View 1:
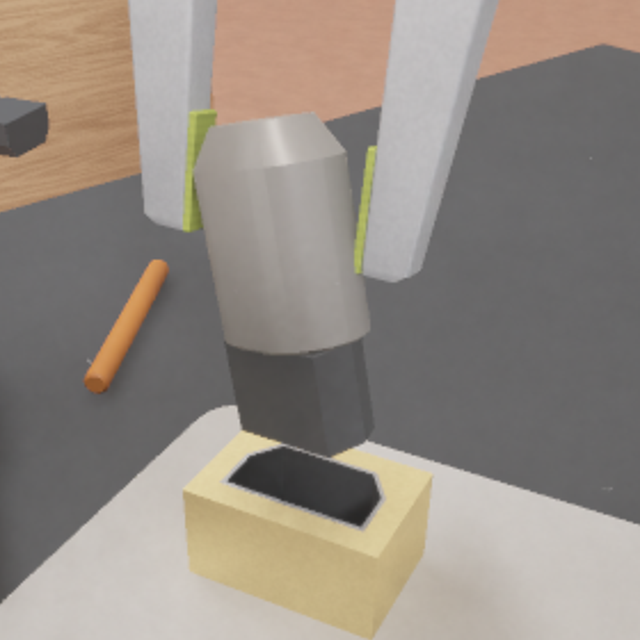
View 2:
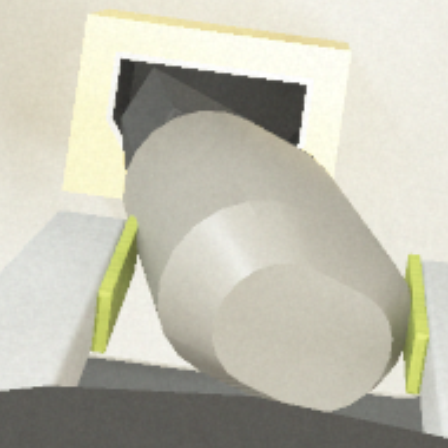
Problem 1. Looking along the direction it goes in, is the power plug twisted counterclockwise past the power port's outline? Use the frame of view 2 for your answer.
No.

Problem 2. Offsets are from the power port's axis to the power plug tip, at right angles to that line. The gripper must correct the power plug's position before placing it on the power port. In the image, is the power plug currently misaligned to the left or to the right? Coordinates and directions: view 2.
To the right

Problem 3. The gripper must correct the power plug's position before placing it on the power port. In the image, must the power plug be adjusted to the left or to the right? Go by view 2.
To the left

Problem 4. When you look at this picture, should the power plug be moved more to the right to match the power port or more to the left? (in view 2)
left

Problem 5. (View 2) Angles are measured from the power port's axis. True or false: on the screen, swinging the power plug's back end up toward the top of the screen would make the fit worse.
False

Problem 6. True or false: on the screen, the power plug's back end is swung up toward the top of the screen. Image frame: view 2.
False

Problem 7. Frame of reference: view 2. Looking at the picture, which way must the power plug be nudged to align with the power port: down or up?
Up

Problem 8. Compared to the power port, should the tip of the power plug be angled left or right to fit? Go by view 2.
Right.

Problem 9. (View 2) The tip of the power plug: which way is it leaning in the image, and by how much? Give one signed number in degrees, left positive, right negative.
15°

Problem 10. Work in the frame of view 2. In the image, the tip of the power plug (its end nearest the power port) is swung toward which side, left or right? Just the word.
left
